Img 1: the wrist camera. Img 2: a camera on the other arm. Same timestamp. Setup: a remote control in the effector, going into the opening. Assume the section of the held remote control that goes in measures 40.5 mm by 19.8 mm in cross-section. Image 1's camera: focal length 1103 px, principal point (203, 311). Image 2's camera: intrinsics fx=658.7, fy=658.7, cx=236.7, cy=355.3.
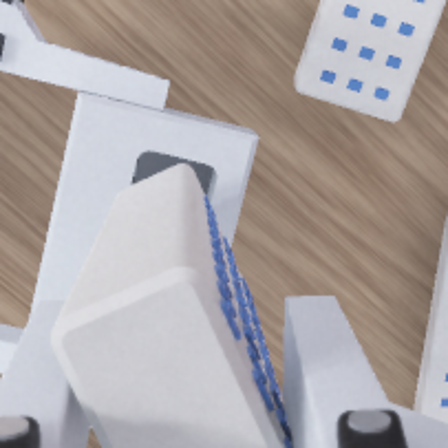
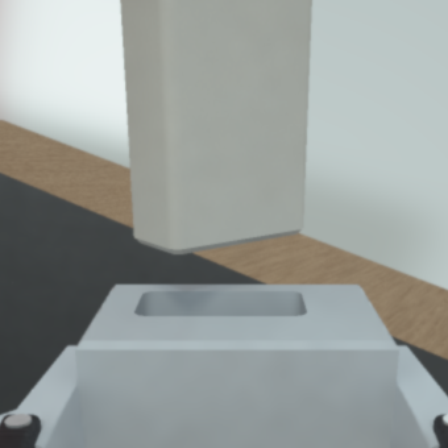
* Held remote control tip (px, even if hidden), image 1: (186, 254)
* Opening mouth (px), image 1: (160, 237)
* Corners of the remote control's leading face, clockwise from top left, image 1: (120, 196), (185, 167), (250, 309), (186, 337)
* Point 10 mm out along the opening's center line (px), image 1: (159, 244)
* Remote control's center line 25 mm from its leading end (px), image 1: (186, 273)
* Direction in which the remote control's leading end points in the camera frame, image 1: [-0.02, -0.22, 0.97]
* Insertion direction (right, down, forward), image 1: [-0.02, -0.22, 0.97]
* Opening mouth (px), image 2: (221, 302)
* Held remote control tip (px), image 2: (221, 237)
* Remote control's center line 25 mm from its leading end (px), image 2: (220, 131)
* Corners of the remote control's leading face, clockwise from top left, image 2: (138, 242), (257, 223), (299, 233), (176, 255)
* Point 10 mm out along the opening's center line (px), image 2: (221, 263)
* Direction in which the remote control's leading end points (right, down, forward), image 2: [0.00, 0.93, 0.38]
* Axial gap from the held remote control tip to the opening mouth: 15 mm
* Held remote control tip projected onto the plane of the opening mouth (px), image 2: (221, 295)
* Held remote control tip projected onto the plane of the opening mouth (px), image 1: (186, 243)
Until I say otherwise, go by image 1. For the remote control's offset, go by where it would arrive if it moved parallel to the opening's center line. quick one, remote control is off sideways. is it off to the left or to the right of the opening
to the right
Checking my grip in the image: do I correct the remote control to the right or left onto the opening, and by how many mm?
Left, 6 mm
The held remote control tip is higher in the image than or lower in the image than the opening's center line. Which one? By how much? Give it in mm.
2 mm lower
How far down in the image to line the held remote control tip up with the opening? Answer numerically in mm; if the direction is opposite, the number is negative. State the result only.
-2
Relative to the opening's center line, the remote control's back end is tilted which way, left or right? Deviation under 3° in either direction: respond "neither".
neither
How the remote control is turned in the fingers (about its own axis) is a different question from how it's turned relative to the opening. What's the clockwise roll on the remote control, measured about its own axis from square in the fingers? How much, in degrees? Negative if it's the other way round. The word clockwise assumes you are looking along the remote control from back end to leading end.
-24
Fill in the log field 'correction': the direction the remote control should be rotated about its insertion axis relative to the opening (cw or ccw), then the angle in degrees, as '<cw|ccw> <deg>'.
cw 38
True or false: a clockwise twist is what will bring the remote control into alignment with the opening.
True
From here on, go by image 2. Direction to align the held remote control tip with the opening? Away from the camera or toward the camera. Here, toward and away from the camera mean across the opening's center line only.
Toward
